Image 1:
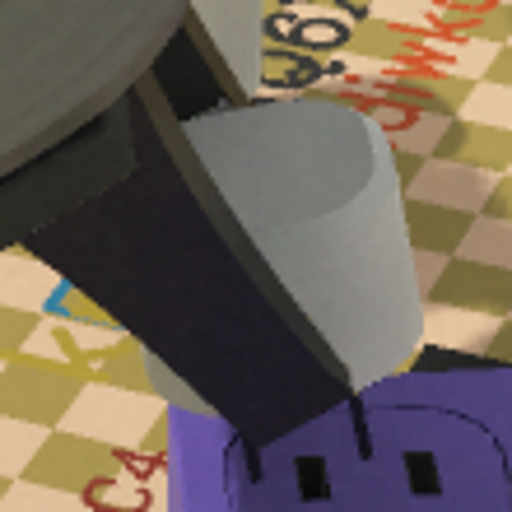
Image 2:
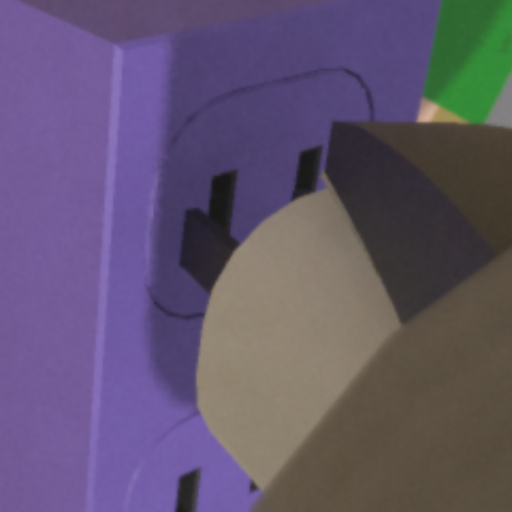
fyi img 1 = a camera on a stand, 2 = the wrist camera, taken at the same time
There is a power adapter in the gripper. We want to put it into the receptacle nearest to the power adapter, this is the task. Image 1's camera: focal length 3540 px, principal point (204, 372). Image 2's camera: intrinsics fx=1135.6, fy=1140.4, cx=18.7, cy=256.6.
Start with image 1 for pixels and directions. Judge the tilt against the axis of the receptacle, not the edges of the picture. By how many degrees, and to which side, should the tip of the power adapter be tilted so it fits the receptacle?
11° to the left
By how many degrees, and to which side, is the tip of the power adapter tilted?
11° to the right
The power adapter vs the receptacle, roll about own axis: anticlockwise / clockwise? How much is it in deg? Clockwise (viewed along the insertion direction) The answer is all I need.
0 degrees
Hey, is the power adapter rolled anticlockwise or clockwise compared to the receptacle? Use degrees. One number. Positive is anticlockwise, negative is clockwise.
0
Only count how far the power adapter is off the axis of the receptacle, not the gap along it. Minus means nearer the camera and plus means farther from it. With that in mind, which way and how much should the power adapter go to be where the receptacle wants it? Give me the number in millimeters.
+1.2 mm
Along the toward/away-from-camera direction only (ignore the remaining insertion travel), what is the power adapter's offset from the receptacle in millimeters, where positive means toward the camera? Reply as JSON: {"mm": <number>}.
{"mm": 1.2}
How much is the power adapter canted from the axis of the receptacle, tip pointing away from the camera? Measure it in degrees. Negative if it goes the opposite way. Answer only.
+3
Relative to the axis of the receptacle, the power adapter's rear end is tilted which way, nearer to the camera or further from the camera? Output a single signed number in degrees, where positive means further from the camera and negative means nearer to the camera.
-3
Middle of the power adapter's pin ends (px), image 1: (309, 455)
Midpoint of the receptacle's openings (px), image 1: (367, 475)
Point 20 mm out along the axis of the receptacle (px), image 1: (372, 333)
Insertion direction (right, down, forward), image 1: [0.00, 0.81, 0.59]
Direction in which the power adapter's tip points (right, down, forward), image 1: [0.19, 0.77, 0.60]
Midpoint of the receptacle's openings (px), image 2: (264, 195)
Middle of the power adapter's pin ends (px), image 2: (240, 224)
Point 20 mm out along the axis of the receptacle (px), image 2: (412, 272)
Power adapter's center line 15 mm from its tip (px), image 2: (326, 297)
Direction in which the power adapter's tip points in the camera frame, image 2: [-0.38, -0.47, 0.80]
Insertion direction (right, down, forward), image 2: [-0.55, -0.41, 0.73]
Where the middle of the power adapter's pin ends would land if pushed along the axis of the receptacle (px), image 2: (217, 211)
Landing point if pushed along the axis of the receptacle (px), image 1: (309, 480)
